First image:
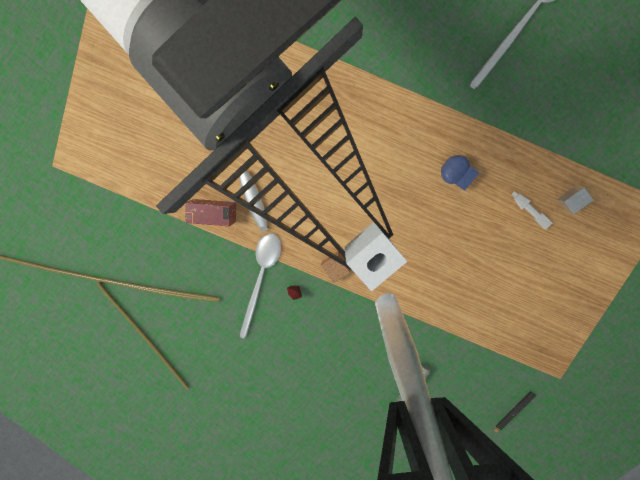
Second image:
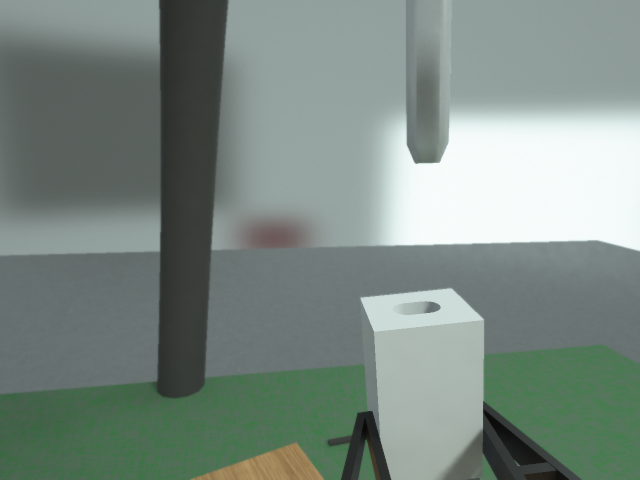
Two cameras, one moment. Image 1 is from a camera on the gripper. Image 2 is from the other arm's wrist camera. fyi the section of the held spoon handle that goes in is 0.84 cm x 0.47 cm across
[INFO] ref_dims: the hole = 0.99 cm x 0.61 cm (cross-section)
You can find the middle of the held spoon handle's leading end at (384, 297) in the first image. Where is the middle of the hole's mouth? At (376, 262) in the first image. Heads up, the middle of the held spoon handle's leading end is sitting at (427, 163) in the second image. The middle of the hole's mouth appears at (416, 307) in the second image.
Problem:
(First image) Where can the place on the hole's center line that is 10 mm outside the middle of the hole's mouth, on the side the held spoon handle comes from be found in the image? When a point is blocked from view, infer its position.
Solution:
(379, 267)
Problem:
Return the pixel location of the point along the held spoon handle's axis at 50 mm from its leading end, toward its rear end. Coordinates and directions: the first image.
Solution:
(404, 362)
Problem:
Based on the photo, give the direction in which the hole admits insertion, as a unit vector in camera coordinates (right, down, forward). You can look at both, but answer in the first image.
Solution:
[0.03, -0.17, 0.99]
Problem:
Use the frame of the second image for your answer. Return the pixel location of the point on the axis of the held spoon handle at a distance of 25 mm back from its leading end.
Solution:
(428, 31)
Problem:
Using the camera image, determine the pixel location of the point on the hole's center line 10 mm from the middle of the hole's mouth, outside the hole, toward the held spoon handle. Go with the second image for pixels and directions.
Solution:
(415, 261)
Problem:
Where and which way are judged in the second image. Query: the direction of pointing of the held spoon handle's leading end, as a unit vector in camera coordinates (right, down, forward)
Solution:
[0.04, 0.98, 0.21]
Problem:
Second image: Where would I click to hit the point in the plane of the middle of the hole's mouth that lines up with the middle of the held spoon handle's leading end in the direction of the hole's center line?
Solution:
(430, 295)
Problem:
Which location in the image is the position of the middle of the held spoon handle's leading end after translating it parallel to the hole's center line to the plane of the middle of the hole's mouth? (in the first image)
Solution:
(377, 279)
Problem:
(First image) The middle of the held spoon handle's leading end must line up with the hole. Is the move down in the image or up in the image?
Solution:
up
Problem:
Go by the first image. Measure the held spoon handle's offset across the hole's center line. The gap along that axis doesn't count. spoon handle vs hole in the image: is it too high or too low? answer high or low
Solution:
low
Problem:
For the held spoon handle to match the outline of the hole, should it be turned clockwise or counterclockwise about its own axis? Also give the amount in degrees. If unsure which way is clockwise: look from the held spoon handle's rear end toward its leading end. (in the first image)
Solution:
counterclockwise, 16 degrees
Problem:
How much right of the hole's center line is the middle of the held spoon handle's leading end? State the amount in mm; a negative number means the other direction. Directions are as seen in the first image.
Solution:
0.5
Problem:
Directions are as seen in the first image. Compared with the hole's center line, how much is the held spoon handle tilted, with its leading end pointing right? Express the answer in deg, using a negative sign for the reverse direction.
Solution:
0
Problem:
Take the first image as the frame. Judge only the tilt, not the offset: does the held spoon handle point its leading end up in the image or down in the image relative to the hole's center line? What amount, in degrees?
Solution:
up, 3 degrees
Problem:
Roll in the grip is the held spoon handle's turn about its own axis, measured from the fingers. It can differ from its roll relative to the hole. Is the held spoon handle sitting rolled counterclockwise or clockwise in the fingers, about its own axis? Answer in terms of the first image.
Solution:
counterclockwise
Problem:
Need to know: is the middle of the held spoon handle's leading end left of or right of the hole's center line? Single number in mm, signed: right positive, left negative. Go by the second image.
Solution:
2.9
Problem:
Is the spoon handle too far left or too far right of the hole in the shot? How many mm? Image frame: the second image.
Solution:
Right, 2.9 mm
